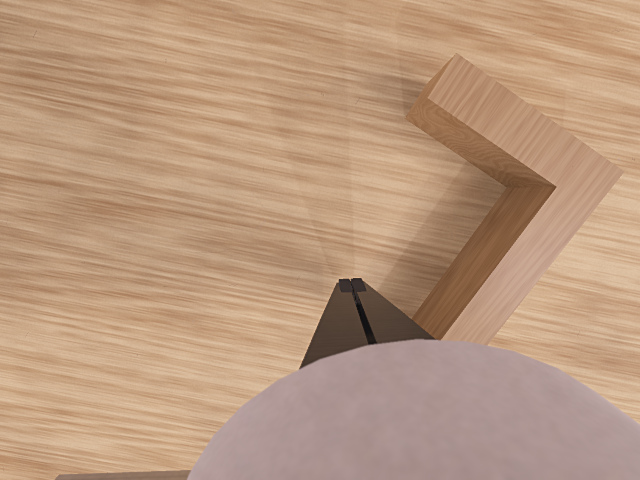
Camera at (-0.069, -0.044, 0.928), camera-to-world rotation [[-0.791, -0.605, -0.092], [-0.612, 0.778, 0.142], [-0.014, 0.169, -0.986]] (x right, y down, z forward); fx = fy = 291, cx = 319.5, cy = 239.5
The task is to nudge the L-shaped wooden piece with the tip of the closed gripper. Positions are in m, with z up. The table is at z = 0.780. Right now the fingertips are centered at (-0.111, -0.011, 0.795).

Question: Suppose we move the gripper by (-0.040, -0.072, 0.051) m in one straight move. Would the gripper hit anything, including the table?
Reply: No

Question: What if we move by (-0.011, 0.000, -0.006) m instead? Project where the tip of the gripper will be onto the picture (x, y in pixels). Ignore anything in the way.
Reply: (367, 307)

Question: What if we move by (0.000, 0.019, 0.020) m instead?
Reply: (326, 349)

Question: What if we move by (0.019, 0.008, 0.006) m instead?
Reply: (307, 292)

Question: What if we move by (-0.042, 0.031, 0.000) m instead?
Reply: (376, 392)
